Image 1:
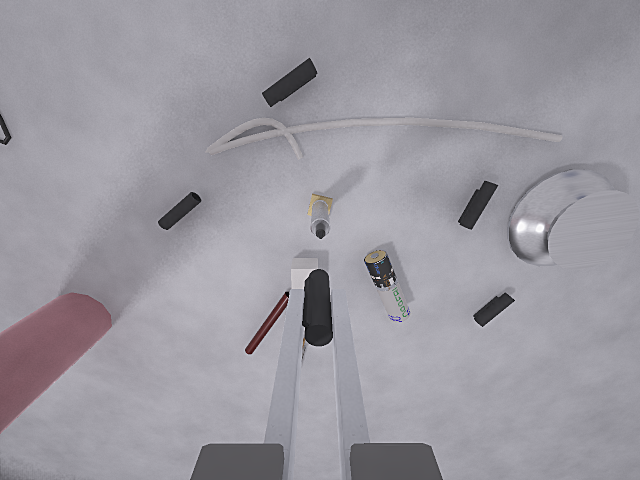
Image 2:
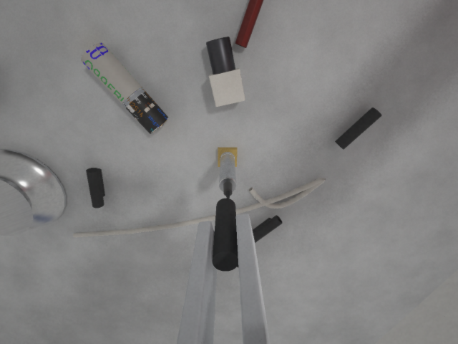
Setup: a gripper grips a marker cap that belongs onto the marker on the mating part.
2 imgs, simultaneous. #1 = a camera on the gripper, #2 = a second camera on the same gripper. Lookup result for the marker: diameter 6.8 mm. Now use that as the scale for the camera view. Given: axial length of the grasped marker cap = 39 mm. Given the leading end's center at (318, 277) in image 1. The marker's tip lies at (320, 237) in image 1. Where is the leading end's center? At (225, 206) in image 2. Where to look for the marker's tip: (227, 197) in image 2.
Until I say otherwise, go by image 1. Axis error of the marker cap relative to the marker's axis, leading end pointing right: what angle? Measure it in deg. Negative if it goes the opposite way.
0
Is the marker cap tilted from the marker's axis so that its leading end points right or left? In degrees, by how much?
0 deg
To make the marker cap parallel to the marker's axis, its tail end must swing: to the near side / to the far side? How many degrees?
1 deg to the near side
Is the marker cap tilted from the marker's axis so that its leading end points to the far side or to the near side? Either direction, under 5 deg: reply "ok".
ok
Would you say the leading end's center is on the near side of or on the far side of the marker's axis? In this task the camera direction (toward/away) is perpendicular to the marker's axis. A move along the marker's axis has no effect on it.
Far side
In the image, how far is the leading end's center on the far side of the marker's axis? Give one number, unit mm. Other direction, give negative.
11.4
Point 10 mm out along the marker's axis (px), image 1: (320, 244)
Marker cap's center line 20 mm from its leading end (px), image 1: (318, 302)
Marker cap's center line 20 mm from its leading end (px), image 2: (225, 229)
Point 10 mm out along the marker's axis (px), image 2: (228, 206)
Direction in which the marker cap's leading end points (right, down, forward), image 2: [-0.01, -0.42, 0.91]
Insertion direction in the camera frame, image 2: [-0.01, -0.44, 0.90]
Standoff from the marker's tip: 26.3 mm
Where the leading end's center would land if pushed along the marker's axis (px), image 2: (225, 182)
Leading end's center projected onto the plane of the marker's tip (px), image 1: (318, 255)
